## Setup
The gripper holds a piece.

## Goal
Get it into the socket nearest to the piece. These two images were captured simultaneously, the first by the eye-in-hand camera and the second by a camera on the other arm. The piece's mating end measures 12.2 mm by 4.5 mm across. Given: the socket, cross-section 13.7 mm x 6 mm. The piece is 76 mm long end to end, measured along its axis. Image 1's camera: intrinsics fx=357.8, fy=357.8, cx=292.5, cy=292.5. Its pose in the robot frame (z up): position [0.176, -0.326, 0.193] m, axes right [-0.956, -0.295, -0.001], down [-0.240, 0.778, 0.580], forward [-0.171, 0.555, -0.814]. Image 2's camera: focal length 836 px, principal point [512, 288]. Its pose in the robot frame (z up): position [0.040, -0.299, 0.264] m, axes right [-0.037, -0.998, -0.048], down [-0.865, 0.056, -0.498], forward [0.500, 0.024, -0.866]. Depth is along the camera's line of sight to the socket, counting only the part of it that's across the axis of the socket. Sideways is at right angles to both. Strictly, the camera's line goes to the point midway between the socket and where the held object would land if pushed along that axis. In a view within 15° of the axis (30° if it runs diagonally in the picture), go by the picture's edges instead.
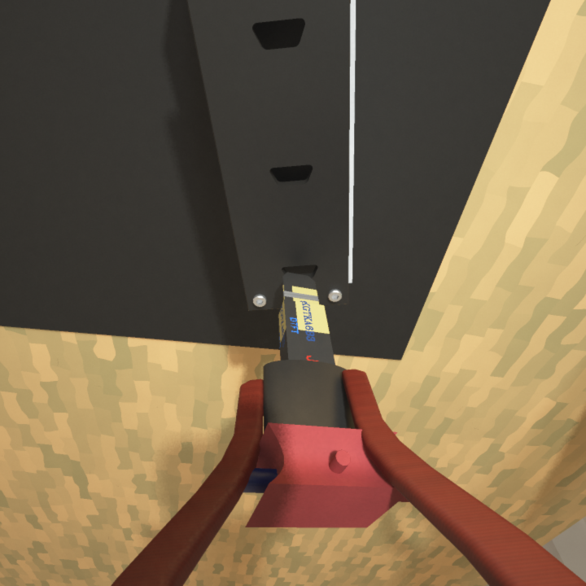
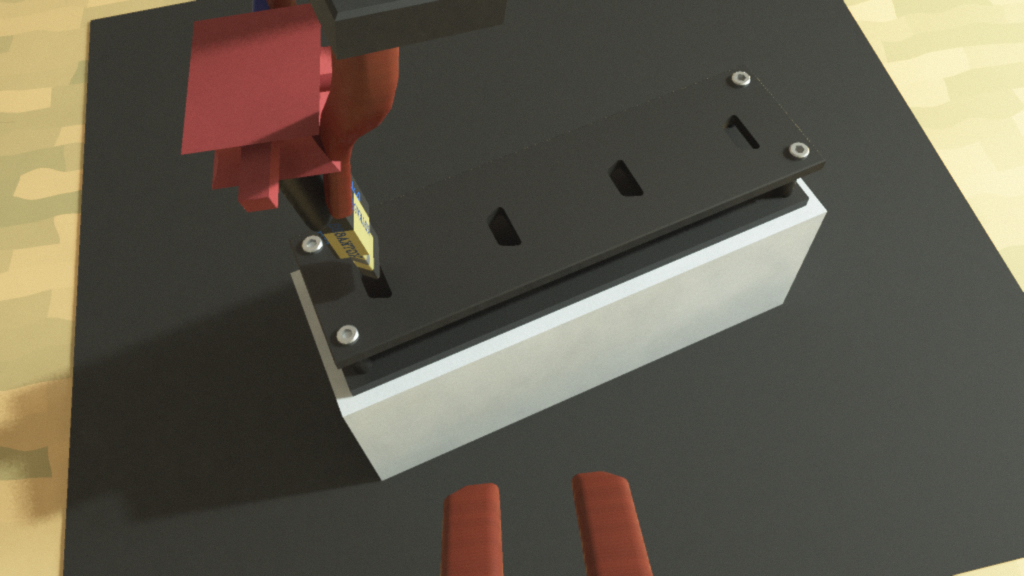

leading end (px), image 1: [296, 277]
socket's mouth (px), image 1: [300, 272]
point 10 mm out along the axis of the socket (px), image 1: [300, 287]
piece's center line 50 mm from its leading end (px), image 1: [311, 397]
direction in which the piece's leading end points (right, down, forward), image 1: [-0.07, -0.66, 0.75]
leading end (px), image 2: [373, 263]
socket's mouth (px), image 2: [373, 279]
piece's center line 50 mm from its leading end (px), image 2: [305, 157]
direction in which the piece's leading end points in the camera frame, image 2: [0.12, 0.41, 0.91]
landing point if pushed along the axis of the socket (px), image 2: [377, 274]
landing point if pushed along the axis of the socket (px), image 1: [296, 269]
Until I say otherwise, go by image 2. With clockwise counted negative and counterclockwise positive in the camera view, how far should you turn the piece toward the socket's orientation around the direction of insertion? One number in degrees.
+20°
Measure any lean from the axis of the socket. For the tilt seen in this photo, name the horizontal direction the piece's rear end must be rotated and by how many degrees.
Right, 6°
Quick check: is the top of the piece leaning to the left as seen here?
Yes.
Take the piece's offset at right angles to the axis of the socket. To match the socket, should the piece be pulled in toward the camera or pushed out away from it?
Pulled in
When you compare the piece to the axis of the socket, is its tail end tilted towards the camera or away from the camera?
towards
